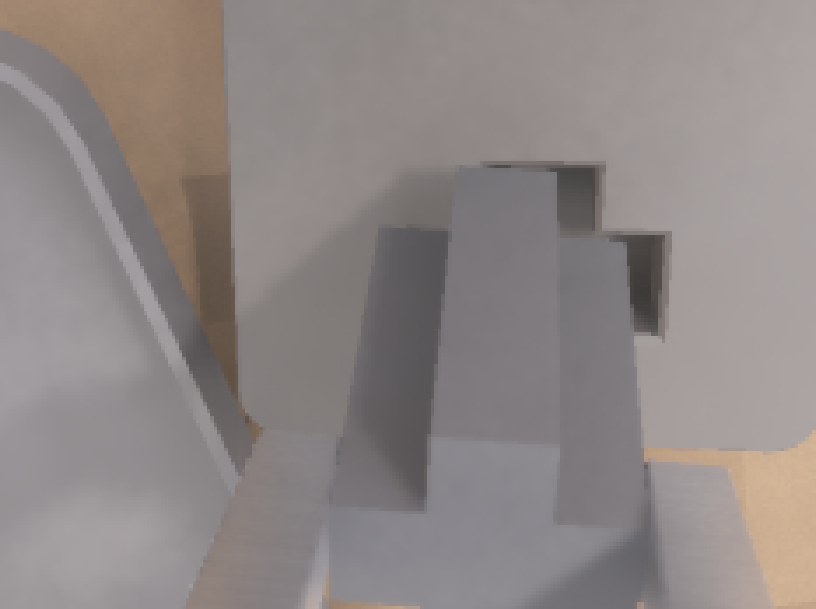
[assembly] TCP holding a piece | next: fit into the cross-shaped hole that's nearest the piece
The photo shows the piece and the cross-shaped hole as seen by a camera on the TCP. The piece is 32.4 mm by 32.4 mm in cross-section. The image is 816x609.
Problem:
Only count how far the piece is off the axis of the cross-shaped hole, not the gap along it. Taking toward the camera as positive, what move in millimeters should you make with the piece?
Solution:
-6.8 mm
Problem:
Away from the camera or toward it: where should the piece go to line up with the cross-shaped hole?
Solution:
Away from it
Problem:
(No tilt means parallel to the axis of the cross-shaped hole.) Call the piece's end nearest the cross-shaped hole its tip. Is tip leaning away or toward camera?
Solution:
toward
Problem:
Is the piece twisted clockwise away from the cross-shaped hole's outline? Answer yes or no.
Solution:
Yes
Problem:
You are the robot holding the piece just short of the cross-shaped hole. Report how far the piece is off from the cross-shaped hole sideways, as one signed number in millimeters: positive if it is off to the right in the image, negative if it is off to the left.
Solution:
-5.3 mm
